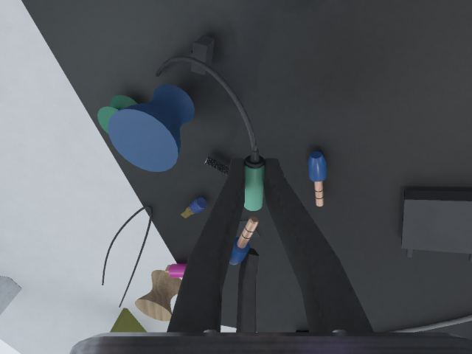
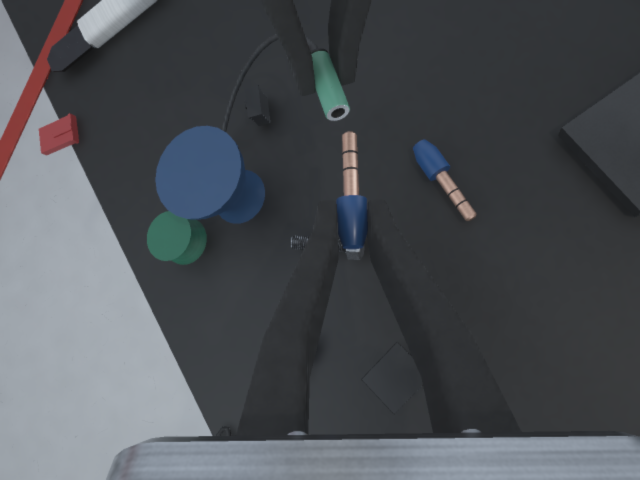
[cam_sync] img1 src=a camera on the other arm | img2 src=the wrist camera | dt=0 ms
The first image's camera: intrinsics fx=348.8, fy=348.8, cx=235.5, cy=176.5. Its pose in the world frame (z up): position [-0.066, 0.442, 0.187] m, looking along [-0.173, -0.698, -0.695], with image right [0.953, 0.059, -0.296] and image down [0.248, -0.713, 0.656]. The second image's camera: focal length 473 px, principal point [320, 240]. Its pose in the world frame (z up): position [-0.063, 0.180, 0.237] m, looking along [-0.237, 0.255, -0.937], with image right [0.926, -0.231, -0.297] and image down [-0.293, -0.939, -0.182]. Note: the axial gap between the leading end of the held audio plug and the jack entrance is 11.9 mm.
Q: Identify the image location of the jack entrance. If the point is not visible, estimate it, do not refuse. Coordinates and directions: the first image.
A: [252, 205]
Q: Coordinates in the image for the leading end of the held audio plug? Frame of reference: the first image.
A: [254, 219]
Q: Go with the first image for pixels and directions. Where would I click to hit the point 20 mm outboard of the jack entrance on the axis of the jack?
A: [252, 228]
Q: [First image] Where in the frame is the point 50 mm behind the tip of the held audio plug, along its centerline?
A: [233, 259]
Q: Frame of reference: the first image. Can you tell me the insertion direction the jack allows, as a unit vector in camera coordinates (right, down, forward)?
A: [0.00, -0.79, -0.61]
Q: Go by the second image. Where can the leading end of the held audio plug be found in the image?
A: [349, 133]
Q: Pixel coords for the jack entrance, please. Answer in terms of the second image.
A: [338, 112]
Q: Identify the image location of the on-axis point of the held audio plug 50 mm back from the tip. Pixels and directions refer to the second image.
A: [353, 246]
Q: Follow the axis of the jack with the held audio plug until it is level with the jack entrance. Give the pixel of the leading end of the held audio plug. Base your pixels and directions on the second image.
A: [341, 112]
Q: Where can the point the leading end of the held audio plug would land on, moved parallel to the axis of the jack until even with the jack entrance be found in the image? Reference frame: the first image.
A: [255, 205]
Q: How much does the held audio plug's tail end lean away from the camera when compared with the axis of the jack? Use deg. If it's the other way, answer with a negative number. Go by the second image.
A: 5
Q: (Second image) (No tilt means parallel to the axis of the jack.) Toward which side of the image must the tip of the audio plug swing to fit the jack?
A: Left
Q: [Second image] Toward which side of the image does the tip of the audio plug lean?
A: Right
